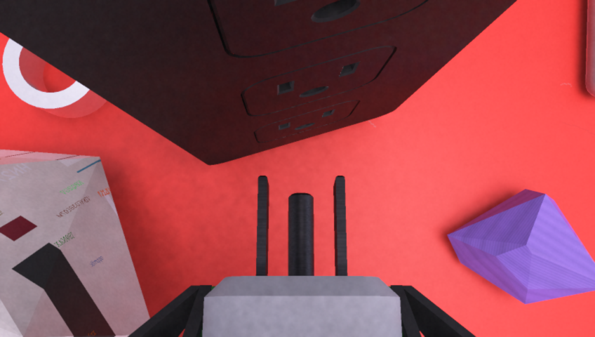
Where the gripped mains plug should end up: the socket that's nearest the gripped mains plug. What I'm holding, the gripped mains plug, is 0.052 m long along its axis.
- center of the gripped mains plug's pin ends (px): (301, 187)
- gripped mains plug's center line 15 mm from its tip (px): (301, 272)
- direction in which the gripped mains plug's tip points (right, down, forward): [0.00, -0.96, 0.28]
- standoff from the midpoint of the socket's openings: 19 mm
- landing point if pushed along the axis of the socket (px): (270, 85)
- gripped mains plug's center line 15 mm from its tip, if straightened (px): (325, 268)
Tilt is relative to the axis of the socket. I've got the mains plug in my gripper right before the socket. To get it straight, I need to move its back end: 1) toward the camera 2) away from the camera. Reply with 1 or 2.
2
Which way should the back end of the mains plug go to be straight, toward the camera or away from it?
Away from the camera, by 14°.
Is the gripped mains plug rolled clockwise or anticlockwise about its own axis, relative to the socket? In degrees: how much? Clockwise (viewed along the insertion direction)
0°
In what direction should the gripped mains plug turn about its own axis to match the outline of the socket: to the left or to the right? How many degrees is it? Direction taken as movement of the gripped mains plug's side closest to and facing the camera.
0°
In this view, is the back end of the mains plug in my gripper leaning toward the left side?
Yes
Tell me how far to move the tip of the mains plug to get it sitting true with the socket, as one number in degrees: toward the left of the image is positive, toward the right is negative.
16°
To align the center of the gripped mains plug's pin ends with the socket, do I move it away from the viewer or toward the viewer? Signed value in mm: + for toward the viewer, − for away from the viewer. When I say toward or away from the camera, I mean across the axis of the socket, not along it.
-11
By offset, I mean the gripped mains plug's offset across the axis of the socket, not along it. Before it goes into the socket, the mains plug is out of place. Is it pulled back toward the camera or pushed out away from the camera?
Pulled back
